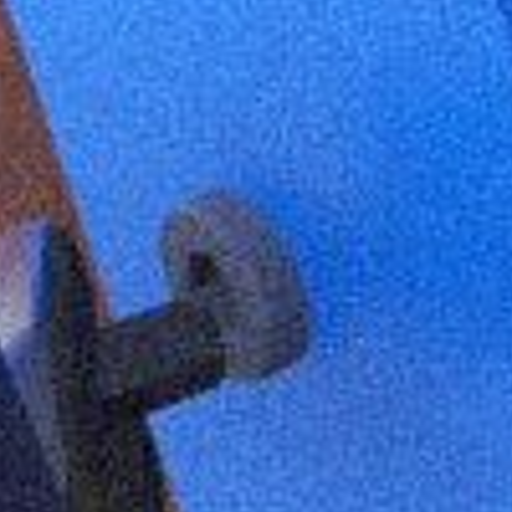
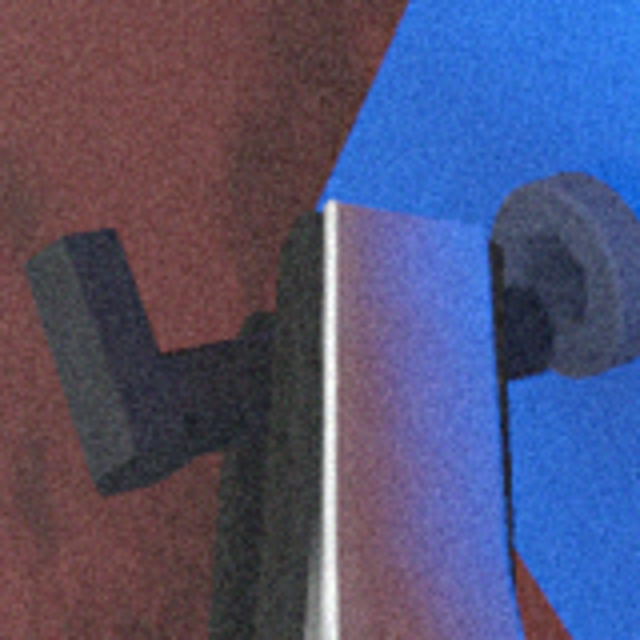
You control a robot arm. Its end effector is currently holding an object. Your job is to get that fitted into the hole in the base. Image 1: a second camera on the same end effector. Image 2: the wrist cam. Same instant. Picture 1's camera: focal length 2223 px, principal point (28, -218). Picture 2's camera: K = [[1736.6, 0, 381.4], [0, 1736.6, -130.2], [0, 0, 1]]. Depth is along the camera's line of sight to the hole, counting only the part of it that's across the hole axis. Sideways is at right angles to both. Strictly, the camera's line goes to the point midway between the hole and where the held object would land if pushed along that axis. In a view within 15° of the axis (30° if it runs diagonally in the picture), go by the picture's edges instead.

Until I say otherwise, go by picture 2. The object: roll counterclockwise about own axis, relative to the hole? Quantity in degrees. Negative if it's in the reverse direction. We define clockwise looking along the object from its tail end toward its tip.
-8
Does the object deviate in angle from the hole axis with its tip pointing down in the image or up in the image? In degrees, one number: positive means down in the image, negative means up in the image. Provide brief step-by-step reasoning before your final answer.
Tip at (528, 327)
30 mm back along its center line: (142, 411)
If it were straight, that would be at (150, 465)
The difference has a component of 53.6 px up in the image
At about 17.42 px/mm, that's 53.6 / 17.42 = 3.1 mm
Its tail end leans asin(3.1 / 30) = 6° that way, so its tip points down in the image
Answer: 6
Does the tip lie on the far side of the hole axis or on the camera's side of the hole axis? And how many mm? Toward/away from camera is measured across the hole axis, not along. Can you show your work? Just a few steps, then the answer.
Picture 2: tip at (528, 327), hole at (550, 281)
Picture 1: tip at (207, 338), hole at (210, 296)
Let g be the gap along the axis, d the offset away from picture 2's camera, and s the offset downward in picture 2
s ≈ 2.4 mm
In picture 2 it looks 2.5 mm out along the axis: 0.78 g + 0.62 d - 0.01 s = 2.5
In picture 1 it looks 2.6 mm across the axis (down is positive): 0.75 d + 0.66 s = 2.6
Solving: g = 2.2 mm, d = 1.4 mm
Answer: 1.4 mm to the far side
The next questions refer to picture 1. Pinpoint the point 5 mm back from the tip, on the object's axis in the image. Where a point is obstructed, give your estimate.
(146, 361)
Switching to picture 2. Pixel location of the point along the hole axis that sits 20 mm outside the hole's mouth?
(316, 363)
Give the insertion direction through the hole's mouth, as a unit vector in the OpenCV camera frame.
[0.80, -0.12, 0.59]
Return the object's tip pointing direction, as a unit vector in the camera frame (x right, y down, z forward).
[0.82, -0.01, 0.58]
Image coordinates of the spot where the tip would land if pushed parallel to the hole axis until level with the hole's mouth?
(551, 319)
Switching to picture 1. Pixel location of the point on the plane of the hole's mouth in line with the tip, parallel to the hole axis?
(231, 327)
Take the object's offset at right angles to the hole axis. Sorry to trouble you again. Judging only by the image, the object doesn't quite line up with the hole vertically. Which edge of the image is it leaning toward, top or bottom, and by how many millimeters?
Bottom, 2.6 mm
